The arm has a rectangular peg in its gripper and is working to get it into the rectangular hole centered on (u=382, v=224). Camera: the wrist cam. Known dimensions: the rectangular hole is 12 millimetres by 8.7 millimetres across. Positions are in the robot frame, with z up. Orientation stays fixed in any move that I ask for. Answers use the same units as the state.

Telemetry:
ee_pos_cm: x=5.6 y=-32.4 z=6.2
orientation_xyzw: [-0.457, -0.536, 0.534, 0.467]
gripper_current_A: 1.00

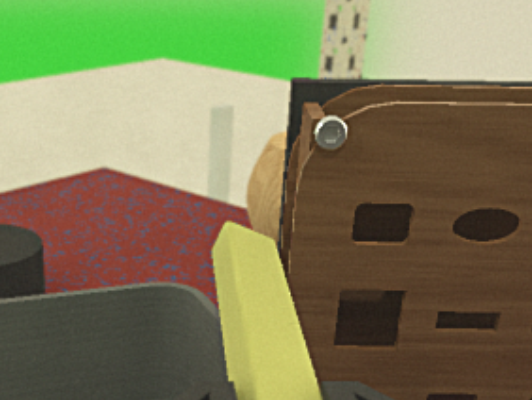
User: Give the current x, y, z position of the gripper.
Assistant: x=5.6 y=-32.4 z=6.2

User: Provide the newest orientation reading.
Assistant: [-0.457, -0.536, 0.534, 0.467]
